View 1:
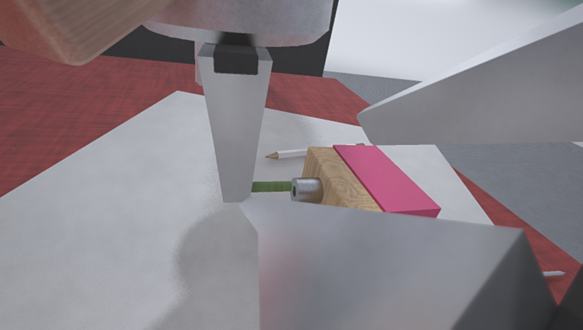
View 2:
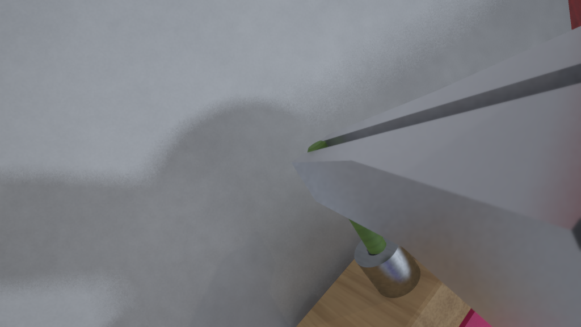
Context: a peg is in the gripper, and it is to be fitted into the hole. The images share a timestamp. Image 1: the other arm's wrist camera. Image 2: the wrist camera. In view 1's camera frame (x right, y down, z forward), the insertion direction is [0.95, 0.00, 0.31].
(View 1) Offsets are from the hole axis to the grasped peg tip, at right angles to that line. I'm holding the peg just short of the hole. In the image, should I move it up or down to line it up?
down
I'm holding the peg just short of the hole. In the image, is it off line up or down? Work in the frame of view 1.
up
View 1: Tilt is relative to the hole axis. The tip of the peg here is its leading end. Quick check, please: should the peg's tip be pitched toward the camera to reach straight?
No
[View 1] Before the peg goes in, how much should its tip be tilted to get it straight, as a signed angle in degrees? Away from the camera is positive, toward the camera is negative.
+7°
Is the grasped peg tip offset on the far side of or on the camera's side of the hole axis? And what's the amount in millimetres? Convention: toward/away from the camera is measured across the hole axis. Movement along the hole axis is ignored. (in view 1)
camera's side, 4.8 mm
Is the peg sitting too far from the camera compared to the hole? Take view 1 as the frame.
No
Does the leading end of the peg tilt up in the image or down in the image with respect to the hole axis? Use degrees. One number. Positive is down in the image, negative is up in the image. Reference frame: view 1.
0
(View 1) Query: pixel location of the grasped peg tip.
(291, 186)
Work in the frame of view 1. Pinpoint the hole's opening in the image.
(294, 191)
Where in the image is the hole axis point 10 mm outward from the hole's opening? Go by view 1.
(278, 191)
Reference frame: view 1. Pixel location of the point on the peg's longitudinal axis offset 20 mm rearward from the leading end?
(257, 186)
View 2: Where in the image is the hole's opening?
(376, 247)
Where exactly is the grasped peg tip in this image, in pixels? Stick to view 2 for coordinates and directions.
(378, 249)
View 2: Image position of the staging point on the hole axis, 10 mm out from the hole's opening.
(361, 226)
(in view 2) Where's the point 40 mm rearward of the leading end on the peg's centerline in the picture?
(315, 144)
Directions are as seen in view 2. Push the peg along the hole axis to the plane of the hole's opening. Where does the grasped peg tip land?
(383, 256)
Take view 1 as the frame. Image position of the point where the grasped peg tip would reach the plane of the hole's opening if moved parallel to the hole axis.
(296, 186)
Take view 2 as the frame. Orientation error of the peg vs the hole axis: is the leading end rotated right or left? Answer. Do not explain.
left
